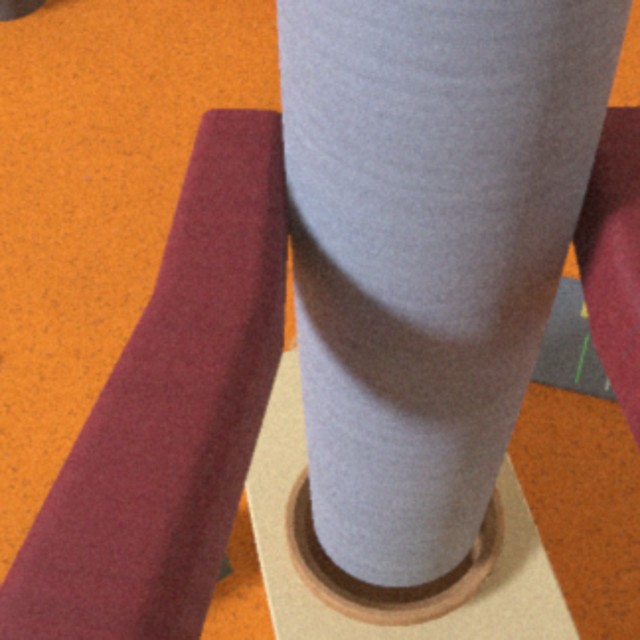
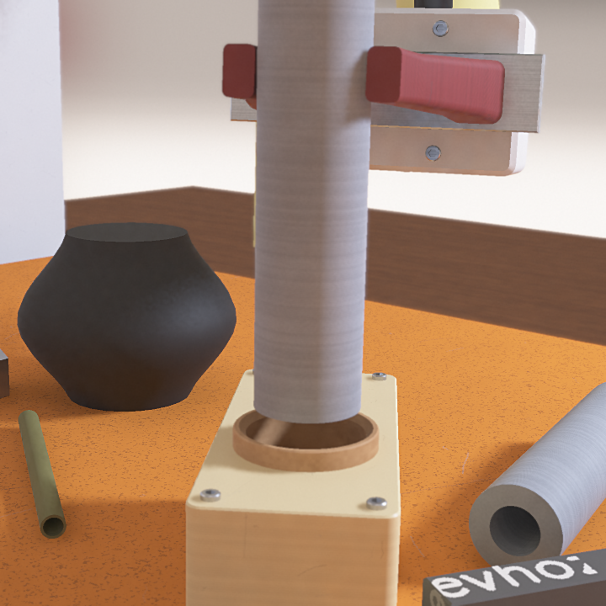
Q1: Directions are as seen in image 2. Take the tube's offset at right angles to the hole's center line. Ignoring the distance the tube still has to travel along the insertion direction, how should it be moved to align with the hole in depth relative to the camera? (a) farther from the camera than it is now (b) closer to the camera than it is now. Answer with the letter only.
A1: b

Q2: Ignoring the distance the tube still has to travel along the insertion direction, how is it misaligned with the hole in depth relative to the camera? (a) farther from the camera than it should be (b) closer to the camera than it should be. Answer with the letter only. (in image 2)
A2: a

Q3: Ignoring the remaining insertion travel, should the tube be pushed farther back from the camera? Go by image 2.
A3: No.
